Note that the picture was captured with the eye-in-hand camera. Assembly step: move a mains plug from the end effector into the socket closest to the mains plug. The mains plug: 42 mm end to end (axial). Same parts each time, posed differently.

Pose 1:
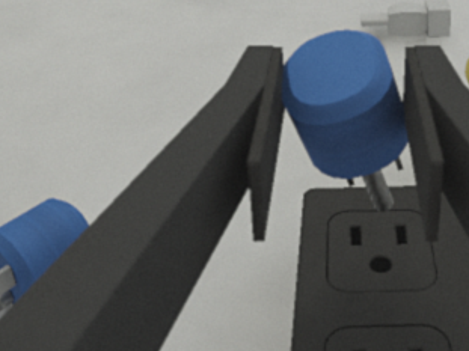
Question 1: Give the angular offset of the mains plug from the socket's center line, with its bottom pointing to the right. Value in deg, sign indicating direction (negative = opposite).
13
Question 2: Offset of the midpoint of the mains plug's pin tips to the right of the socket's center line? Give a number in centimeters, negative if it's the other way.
0.0
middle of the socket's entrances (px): (379, 247)

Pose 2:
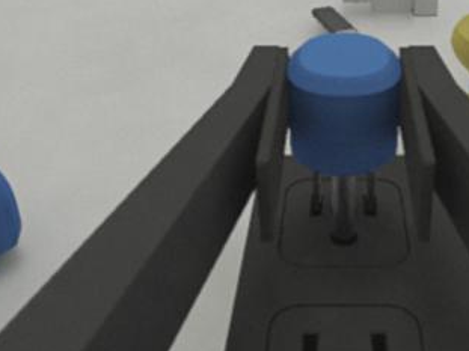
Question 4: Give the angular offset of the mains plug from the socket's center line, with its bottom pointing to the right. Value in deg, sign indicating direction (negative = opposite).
0
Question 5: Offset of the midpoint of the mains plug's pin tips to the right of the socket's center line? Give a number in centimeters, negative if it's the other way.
0.0
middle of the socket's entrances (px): (343, 218)

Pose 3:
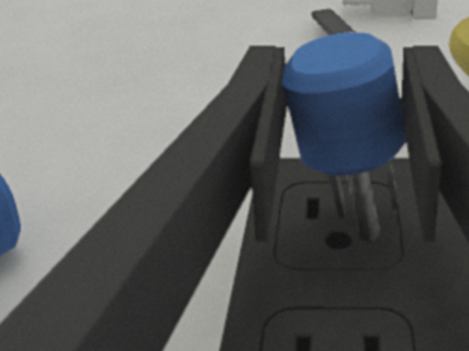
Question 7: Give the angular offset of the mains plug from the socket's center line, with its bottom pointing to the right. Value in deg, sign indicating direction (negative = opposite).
11
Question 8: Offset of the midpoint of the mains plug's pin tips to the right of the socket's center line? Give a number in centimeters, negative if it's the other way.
0.7
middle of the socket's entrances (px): (338, 221)

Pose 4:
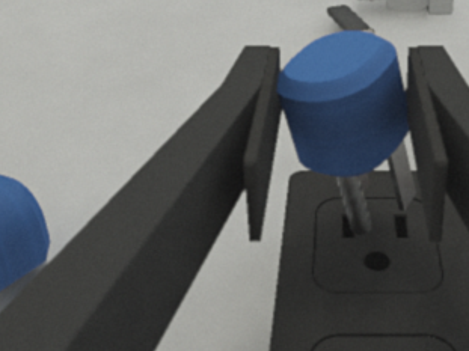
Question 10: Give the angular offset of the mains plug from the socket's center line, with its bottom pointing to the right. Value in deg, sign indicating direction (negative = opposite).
13
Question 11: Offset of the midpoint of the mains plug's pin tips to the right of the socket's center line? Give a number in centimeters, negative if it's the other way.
-0.1
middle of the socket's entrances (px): (375, 240)

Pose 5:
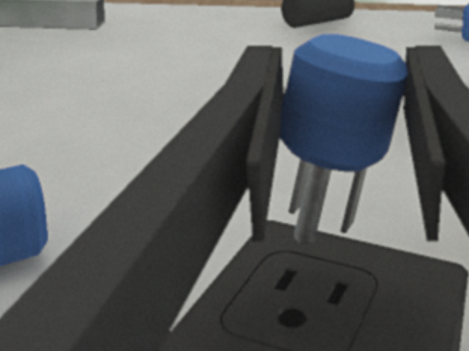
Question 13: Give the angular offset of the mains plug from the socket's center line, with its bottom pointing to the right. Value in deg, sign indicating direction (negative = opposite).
-10
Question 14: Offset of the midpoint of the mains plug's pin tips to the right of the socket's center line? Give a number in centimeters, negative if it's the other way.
0.2
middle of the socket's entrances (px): (302, 299)

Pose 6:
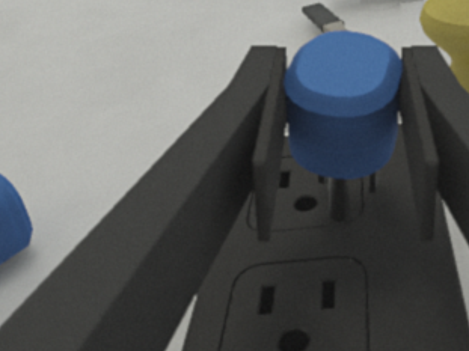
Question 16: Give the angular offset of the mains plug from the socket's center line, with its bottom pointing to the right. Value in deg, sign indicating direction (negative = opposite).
-5
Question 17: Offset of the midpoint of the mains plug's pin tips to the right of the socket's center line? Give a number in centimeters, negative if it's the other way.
0.9
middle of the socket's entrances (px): (307, 188)

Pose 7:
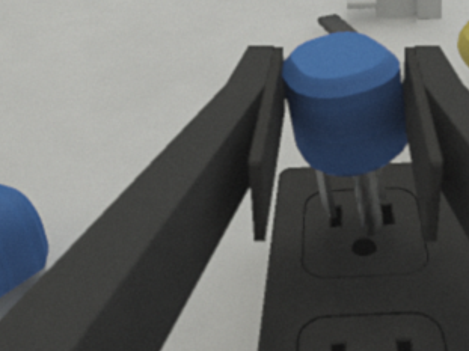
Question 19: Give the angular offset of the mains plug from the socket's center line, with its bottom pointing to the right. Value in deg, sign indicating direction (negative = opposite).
5
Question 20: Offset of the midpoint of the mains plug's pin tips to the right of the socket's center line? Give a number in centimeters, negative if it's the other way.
0.0
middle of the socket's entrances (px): (362, 228)
